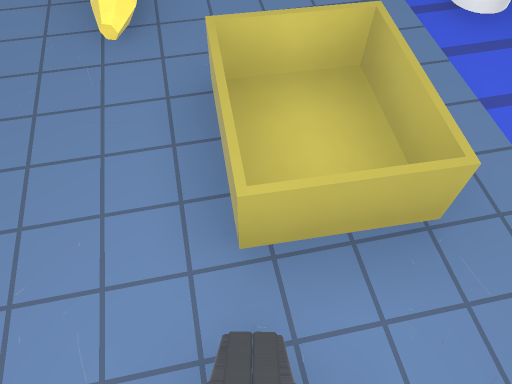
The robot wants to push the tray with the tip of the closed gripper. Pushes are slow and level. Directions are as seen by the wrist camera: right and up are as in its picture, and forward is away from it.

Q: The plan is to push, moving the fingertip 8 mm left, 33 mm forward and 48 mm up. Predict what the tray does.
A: It slides, and turns clockwise by about 10° (seen from above).

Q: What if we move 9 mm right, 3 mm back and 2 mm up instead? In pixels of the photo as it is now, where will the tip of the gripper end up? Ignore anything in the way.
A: (278, 342)

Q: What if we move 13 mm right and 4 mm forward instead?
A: (289, 341)
